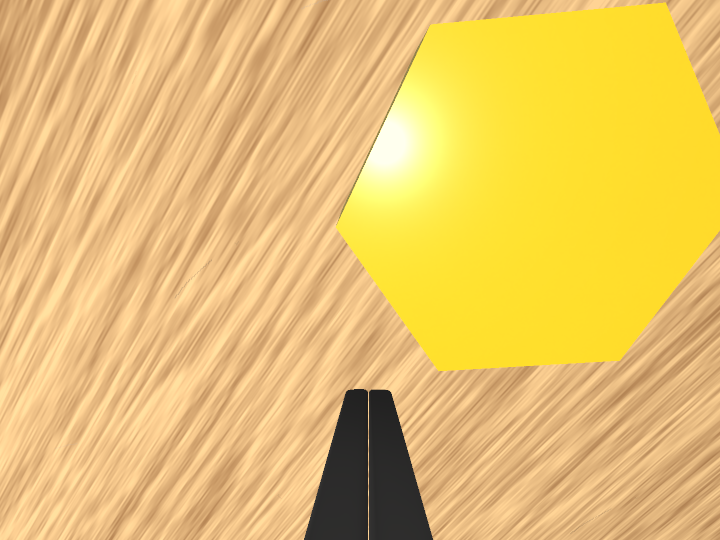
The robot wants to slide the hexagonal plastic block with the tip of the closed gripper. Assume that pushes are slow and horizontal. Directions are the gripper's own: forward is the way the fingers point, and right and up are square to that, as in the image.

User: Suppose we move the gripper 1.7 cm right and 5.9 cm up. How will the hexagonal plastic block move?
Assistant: It slides, and turns clockwise by about 20° (seen from above).

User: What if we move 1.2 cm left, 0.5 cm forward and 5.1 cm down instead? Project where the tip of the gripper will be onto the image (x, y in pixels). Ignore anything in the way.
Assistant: (335, 511)

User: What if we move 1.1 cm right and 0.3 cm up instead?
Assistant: (403, 390)
